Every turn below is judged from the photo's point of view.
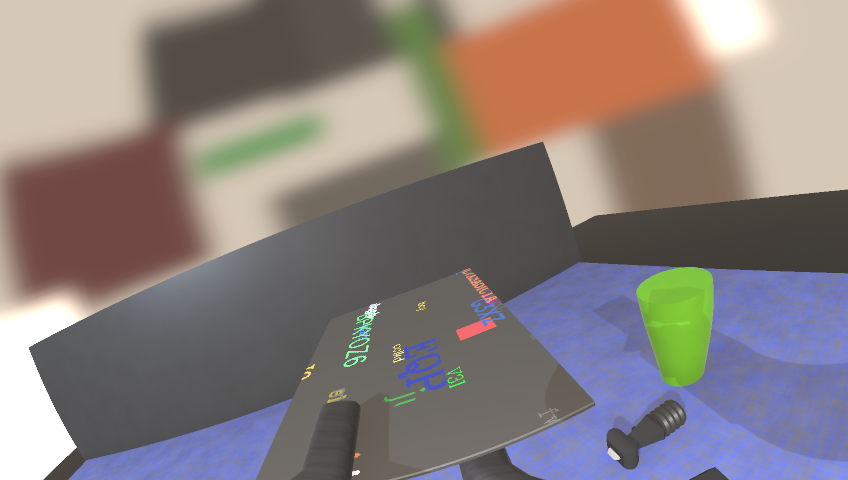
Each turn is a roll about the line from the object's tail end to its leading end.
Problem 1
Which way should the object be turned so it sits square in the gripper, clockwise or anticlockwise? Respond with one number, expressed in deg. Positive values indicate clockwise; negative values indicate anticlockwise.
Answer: 20
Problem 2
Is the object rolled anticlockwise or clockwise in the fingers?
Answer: Anticlockwise
